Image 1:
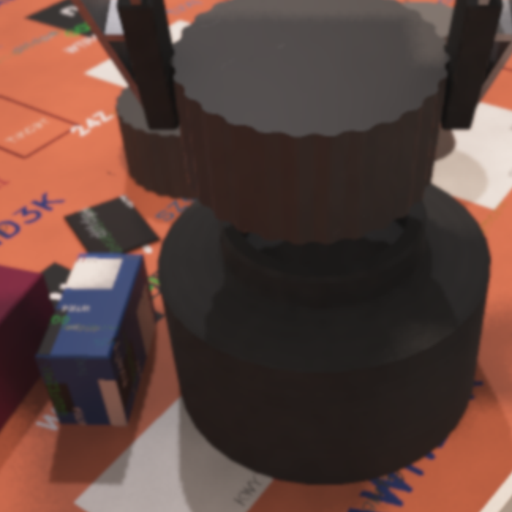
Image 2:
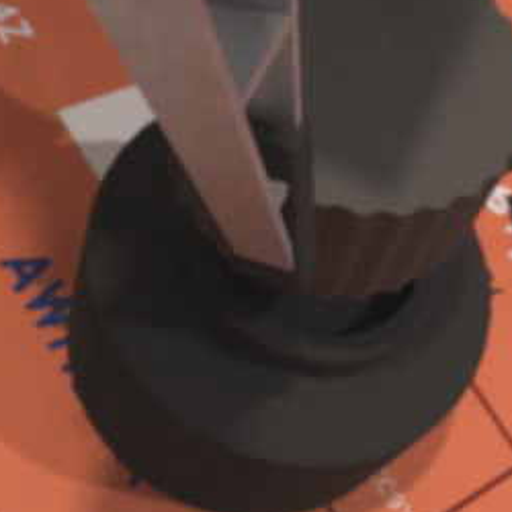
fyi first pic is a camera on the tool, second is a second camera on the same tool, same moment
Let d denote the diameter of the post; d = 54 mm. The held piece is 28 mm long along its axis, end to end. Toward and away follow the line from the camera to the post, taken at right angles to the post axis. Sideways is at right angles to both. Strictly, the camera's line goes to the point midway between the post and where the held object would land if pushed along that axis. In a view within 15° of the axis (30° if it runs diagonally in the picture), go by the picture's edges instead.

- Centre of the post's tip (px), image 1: [322, 211]
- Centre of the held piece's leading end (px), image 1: [309, 157]
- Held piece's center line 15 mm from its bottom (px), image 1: [309, 104]
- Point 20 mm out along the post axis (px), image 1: [320, 144]
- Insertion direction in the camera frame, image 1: [0.03, 0.76, 0.65]
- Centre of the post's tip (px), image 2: [318, 235]
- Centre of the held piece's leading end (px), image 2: [328, 157]
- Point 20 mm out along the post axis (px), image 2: [351, 184]
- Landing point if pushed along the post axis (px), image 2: [297, 211]
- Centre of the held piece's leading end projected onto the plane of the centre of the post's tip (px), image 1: [312, 225]
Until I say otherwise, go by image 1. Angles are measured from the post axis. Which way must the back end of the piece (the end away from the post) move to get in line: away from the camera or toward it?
Away from the camera
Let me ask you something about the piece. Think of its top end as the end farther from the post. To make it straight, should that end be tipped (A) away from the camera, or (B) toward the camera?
A
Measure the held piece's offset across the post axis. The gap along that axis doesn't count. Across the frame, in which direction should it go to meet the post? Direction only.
right
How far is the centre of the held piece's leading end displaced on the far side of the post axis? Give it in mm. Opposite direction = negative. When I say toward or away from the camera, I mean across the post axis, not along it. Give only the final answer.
-6.0
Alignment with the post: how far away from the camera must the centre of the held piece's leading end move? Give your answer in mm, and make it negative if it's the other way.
6.0
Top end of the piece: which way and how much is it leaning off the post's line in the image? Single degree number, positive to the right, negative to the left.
2°
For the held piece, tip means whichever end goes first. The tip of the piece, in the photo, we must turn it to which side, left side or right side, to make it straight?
right
